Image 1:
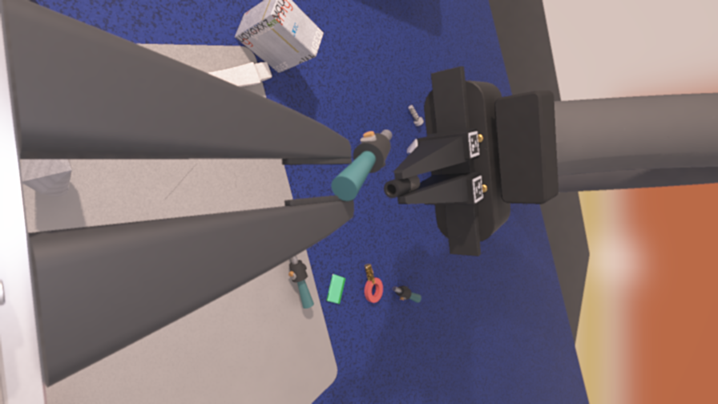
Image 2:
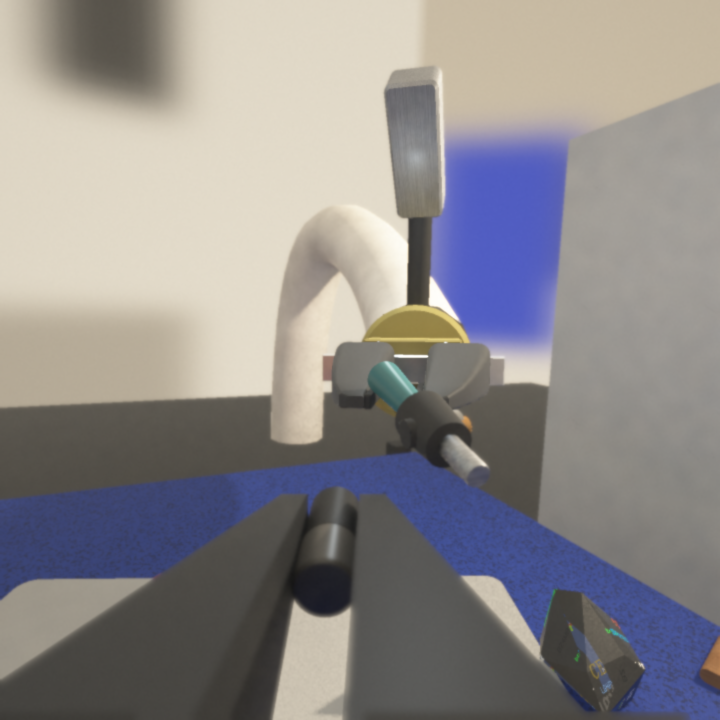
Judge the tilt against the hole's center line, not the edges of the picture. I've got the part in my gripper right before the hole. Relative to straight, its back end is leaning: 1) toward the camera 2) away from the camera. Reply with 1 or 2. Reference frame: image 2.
1
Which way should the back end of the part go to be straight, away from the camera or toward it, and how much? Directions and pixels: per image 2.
Away from the camera, 14.8 degrees.
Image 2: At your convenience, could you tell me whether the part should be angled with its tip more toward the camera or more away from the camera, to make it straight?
Toward
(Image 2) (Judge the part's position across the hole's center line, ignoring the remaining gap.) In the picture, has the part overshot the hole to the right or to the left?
It has overshot to the right.
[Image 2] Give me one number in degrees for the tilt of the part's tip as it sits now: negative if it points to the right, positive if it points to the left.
-16.2°
